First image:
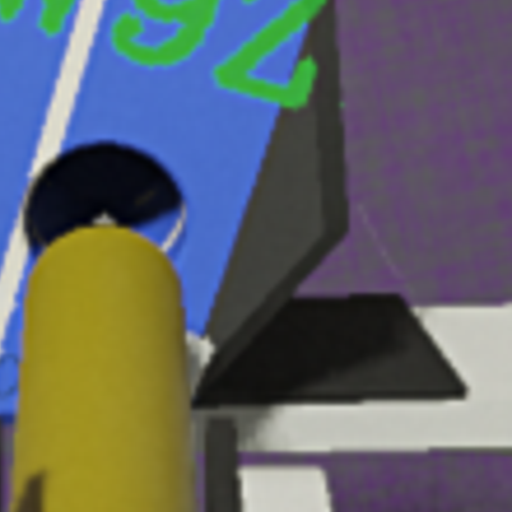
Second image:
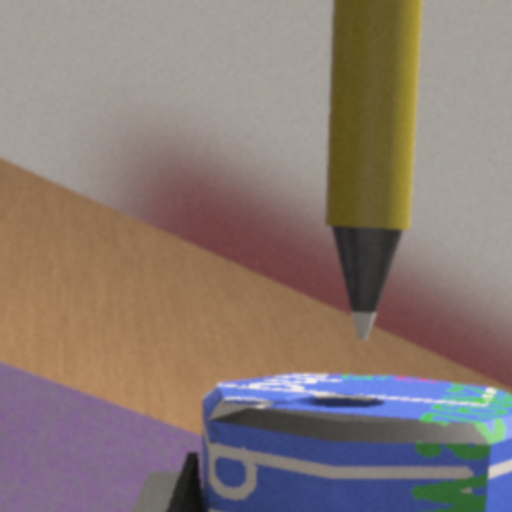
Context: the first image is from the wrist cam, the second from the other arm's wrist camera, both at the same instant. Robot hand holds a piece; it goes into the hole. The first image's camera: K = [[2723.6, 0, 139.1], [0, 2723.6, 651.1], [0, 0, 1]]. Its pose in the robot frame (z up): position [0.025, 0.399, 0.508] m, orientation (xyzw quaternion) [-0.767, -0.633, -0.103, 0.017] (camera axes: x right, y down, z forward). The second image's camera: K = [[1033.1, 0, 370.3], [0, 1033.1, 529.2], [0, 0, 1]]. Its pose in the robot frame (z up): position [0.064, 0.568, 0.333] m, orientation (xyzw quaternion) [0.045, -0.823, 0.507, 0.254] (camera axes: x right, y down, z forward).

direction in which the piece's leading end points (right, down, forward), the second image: [-0.05, 0.96, 0.27]
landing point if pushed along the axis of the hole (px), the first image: [104, 184]
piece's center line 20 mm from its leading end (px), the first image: [104, 331]
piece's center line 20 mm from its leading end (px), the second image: [369, 185]
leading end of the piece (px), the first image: [104, 224]
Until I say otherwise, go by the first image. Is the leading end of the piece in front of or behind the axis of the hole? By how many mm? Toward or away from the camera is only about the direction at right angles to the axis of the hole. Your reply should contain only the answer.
in front, 3.4 mm
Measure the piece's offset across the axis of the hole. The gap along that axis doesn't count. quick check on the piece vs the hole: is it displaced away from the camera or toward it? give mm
toward the camera, 3.4 mm
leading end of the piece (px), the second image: [362, 339]
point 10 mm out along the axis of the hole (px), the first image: [105, 273]
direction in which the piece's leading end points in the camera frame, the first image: [-0.01, -0.51, 0.86]
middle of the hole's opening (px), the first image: [105, 224]
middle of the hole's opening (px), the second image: [335, 400]
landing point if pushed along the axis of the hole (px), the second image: [359, 400]
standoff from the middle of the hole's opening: 8.5 mm
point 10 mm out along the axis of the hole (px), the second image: [338, 326]
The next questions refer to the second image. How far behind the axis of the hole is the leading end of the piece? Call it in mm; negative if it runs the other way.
0.3
